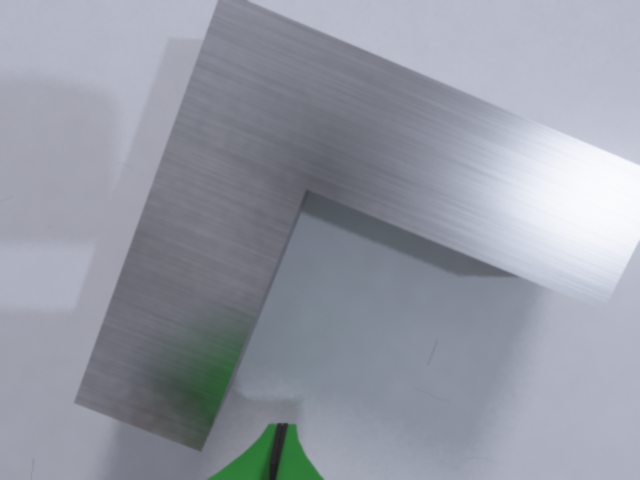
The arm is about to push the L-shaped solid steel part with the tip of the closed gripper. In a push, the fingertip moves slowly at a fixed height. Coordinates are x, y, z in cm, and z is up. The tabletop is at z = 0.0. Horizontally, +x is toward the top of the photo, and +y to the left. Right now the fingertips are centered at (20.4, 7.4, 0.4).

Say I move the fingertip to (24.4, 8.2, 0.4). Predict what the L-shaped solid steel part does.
It slides, and turns clockwise by about 20° (seen from above).
